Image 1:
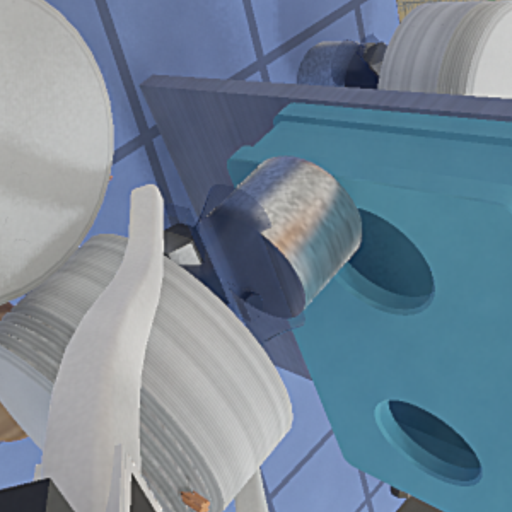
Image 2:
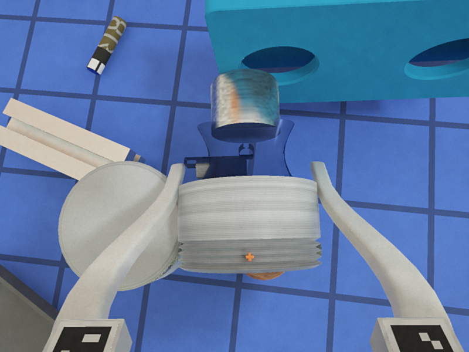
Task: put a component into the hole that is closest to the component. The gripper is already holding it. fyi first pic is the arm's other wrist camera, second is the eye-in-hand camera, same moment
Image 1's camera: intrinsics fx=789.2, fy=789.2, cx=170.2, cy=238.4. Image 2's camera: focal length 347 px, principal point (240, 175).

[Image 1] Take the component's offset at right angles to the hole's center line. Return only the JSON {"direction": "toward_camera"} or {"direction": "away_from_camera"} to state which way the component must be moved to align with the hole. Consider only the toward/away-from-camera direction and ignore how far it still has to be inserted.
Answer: {"direction": "away_from_camera"}

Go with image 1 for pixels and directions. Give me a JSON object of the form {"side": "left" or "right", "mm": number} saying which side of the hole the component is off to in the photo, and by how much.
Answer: {"side": "left", "mm": 19}

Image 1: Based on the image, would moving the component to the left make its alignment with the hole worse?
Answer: Yes
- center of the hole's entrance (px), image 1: (370, 261)
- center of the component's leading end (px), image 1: (309, 205)
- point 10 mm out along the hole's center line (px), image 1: (346, 289)
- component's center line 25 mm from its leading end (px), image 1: (244, 273)
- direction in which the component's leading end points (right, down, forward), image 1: [0.66, -0.63, 0.42]
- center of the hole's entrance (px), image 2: (278, 68)
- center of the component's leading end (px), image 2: (244, 84)
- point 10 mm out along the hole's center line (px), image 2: (278, 91)
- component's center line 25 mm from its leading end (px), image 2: (245, 137)
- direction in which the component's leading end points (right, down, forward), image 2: [-0.03, -0.98, 0.18]
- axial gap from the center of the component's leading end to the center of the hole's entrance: 0 mm
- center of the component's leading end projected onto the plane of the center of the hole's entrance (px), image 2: (244, 83)
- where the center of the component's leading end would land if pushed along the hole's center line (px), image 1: (310, 204)

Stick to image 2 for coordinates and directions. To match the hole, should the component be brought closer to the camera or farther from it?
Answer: Closer

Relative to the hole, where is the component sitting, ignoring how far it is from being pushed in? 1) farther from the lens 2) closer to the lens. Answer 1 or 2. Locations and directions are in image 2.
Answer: 1

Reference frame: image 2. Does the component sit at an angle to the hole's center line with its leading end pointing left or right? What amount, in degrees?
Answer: 1° left
